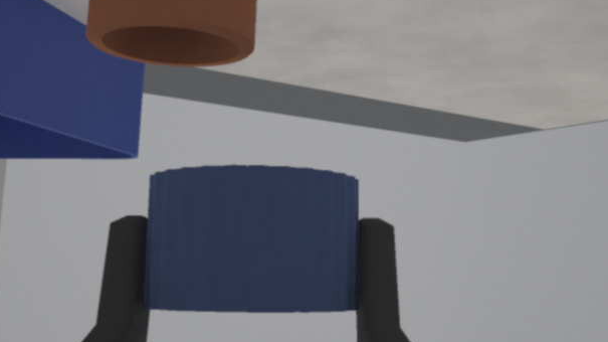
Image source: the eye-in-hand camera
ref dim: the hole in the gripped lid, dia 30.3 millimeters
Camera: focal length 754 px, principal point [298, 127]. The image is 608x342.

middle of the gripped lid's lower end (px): [254, 180]
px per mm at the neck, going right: 5.9

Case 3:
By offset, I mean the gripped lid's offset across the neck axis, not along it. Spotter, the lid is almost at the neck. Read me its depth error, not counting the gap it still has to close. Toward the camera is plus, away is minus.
+2.1 mm

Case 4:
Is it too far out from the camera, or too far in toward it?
Too far in toward the camera, 2.1 mm.
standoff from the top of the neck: 22.6 mm
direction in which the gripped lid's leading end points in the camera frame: [0.01, -0.98, 0.20]

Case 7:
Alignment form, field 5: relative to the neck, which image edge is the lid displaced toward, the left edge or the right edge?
Right edge

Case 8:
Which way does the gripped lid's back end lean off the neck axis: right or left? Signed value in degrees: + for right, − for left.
1.3

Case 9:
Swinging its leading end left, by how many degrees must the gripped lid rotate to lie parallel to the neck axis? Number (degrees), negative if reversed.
-1.3
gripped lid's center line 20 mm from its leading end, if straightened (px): [249, 303]

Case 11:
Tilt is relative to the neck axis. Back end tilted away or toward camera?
toward

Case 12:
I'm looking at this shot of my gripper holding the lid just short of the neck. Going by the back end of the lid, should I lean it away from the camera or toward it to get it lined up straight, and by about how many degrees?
Away from the camera, 1.9°
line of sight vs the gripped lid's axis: 82.5 degrees
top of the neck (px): [171, 46]
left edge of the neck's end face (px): [90, 41]
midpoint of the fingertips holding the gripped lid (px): [254, 229]
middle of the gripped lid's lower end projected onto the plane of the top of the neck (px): [260, 49]
